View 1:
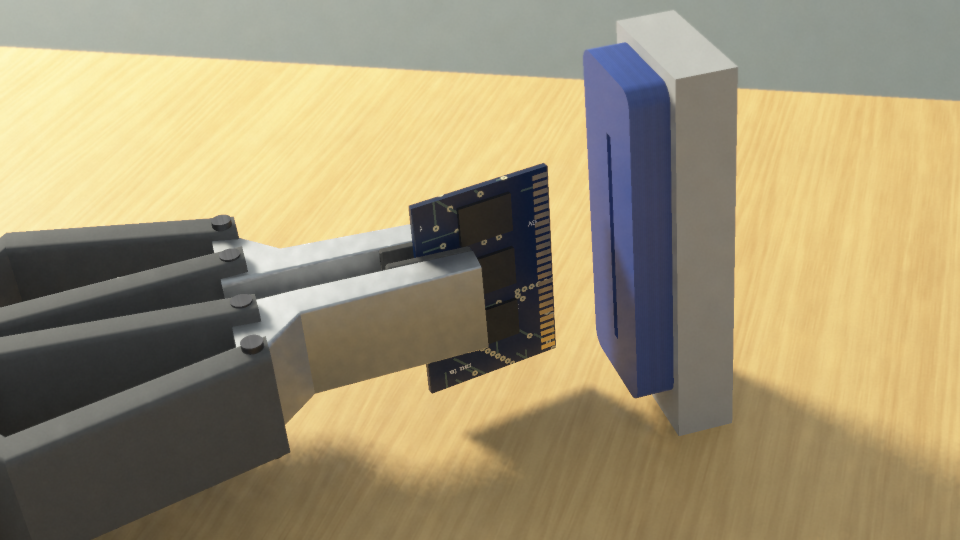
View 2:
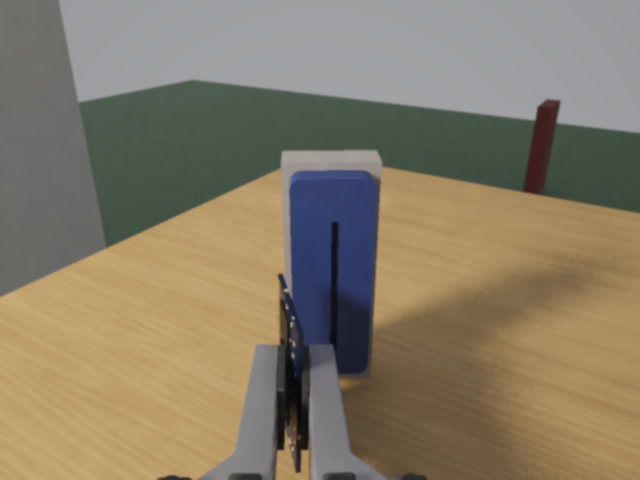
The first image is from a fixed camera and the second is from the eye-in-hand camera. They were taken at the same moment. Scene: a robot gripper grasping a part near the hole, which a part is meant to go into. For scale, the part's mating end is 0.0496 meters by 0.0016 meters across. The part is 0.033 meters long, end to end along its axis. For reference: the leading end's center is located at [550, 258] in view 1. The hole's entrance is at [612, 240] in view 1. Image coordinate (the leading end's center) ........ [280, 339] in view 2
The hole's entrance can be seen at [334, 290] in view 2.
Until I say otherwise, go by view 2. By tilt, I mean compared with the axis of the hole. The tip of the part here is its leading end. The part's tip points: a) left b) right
a
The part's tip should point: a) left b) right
b
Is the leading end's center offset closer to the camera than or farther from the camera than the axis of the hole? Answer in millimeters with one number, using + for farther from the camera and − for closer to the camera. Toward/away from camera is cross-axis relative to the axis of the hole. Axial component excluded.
13
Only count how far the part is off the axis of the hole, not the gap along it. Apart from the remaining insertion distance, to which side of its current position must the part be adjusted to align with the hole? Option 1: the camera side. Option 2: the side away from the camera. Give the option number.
1
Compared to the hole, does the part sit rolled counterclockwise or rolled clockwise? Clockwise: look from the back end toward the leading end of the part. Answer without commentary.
clockwise
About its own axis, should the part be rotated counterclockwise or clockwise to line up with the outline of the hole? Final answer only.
counterclockwise
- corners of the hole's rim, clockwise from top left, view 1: [606, 132], [610, 137], [618, 339], [614, 334]
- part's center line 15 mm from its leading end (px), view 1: [492, 278]
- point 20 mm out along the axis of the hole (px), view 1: [523, 260]
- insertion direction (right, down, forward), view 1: [0.96, -0.21, 0.18]
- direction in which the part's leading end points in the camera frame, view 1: [0.89, -0.30, 0.35]
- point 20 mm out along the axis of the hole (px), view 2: [337, 325]
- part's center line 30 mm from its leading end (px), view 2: [297, 401]
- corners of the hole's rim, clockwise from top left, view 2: [331, 222], [338, 222], [336, 351], [330, 351]
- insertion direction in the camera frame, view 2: [-0.03, -0.43, 0.90]
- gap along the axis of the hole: 9 mm
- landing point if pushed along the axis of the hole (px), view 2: [280, 324]
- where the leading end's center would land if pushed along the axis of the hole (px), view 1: [586, 250]
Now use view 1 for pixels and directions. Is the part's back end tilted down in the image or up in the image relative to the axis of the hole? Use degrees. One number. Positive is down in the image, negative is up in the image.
6
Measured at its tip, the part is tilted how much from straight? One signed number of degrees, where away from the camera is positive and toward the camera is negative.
+10°
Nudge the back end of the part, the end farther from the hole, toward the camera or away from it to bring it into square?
Away from it
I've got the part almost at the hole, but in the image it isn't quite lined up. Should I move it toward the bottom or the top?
top
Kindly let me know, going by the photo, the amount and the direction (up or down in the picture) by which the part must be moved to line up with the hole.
Up, 1 mm
